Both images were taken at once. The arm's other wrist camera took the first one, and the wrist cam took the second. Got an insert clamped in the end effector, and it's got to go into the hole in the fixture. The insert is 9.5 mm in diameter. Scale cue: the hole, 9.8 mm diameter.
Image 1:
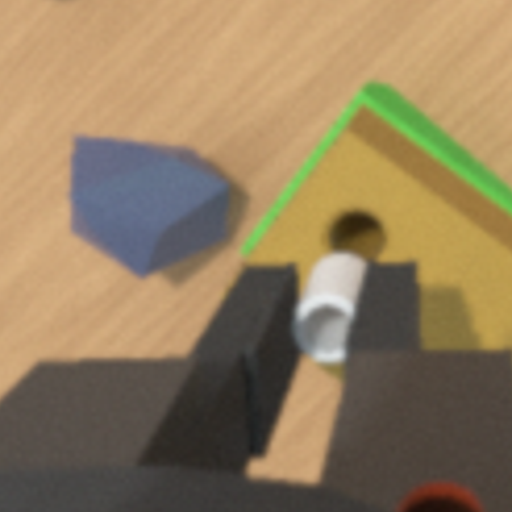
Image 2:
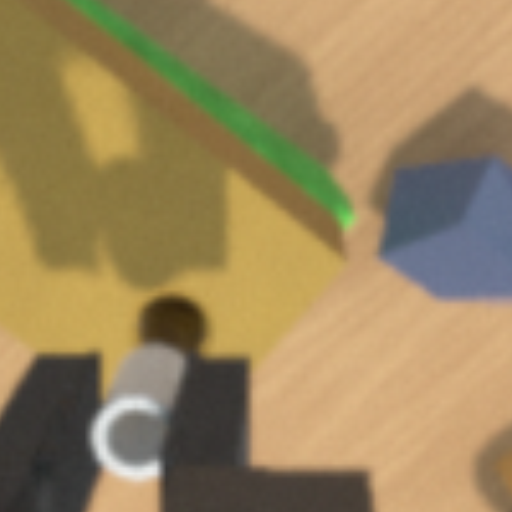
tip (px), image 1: [342, 284]
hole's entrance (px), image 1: [356, 240]
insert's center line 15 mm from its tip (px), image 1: [329, 322]
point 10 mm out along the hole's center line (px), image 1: [350, 259]
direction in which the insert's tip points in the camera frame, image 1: [0.00, -0.25, 0.97]
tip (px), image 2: [154, 383]
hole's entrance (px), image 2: [171, 329]
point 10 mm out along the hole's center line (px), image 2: [164, 353]
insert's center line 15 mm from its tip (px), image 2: [139, 430]
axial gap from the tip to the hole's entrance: 21 mm
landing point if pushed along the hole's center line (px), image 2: [171, 329]
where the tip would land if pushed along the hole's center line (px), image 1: [356, 241]
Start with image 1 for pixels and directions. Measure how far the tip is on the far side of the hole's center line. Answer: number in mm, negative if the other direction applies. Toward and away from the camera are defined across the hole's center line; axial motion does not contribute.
0
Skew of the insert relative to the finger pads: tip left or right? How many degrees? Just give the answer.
0.0°
